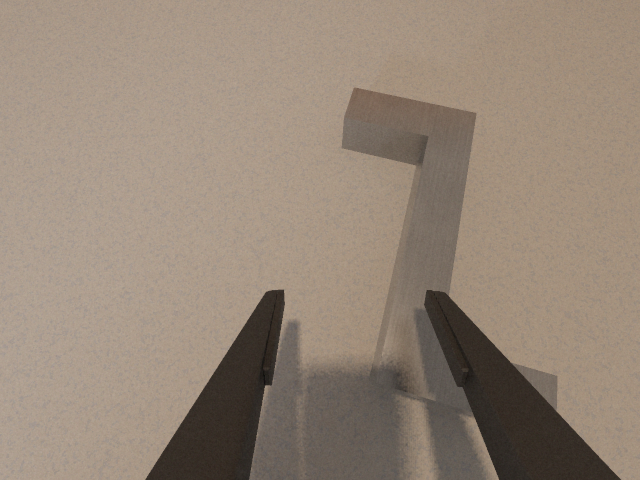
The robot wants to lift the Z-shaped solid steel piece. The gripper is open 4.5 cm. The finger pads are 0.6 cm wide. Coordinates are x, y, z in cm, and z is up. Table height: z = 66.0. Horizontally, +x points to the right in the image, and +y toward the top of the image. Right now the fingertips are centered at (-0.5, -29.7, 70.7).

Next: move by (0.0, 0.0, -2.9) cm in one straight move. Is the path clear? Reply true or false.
false

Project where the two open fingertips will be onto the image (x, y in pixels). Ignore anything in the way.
(291, 313) and (405, 314)
